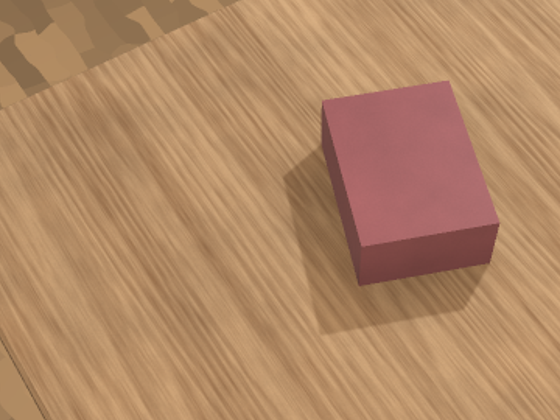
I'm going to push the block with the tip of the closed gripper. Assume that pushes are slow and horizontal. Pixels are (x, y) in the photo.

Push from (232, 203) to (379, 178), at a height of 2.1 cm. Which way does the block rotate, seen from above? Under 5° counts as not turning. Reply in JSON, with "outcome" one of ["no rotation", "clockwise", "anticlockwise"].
{"outcome": "no rotation"}
